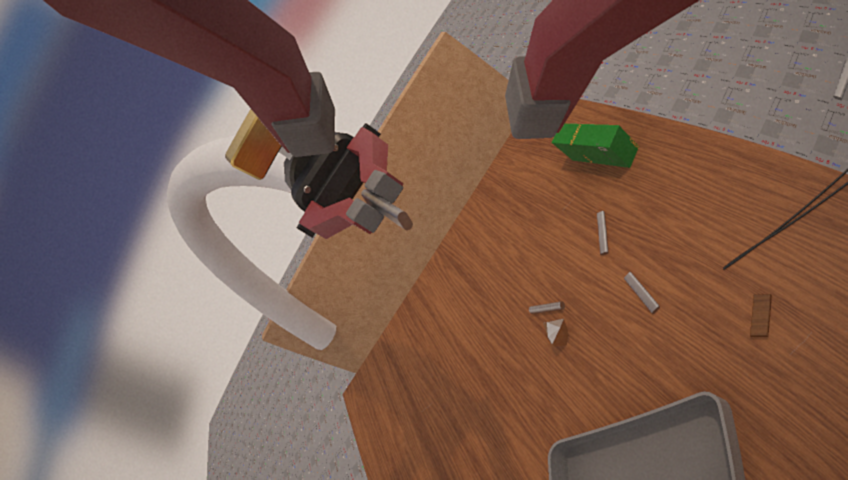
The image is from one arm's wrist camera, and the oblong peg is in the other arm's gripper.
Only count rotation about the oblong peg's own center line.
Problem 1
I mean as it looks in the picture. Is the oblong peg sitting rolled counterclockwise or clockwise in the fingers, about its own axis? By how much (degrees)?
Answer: 21 degrees clockwise
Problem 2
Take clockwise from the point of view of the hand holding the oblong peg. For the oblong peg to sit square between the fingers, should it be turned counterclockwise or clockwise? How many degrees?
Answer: 21 degrees clockwise
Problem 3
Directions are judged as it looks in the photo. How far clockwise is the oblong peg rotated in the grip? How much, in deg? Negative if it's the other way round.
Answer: 21
